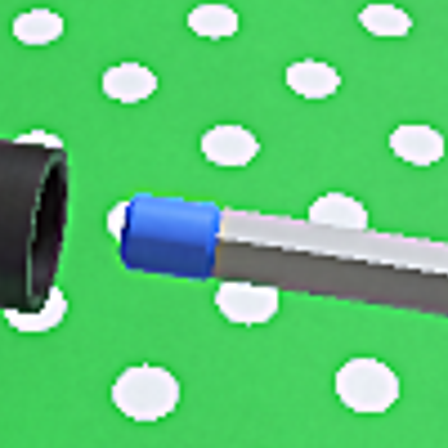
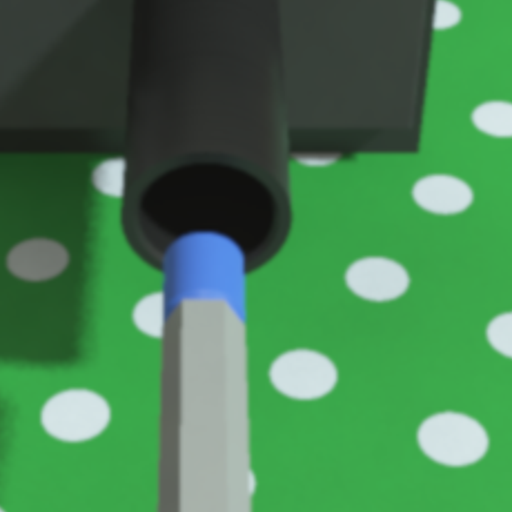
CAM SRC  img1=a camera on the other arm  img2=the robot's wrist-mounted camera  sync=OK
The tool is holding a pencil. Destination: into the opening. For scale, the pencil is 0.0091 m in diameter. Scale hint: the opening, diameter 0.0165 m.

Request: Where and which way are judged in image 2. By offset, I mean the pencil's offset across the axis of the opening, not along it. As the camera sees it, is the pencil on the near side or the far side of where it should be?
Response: the near side
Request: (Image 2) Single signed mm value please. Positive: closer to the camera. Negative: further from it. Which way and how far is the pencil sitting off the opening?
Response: 2.6
